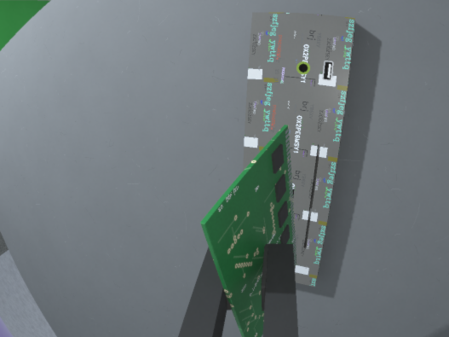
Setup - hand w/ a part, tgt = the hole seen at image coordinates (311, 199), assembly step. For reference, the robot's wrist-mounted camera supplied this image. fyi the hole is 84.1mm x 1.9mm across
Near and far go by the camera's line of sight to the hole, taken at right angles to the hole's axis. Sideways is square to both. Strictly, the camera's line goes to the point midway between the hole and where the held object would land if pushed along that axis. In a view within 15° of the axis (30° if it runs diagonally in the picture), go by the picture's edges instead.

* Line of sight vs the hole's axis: 22°
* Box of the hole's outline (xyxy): [303, 146, 320, 246]
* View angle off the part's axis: 43°
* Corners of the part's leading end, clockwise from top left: (285,128), (288,129), (296,259), (294,259)
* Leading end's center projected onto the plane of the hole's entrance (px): (315,166)
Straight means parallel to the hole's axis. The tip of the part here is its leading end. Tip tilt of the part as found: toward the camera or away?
As found, the tip is tilted 19° toward the camera.
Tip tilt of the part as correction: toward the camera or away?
As correction, the tip should be tilted 19° away from the camera.
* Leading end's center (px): (292,204)
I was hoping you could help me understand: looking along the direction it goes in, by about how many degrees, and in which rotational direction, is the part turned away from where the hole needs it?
4° counterclockwise
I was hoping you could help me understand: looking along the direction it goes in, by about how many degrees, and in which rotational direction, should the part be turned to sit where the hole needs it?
4° clockwise
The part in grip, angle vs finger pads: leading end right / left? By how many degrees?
Right, 21°
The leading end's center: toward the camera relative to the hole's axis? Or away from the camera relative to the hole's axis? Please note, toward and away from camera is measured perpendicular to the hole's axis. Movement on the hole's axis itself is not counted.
Toward
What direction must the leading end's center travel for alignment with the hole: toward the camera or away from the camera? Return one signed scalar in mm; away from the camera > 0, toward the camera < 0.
24.5
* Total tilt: 19°
